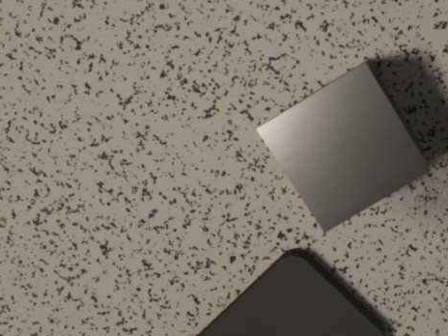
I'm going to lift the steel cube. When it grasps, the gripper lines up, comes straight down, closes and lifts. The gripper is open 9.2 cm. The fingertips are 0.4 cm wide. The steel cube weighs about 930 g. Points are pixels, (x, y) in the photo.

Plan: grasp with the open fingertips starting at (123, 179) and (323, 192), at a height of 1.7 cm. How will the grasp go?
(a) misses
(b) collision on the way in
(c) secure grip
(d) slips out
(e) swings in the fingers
b
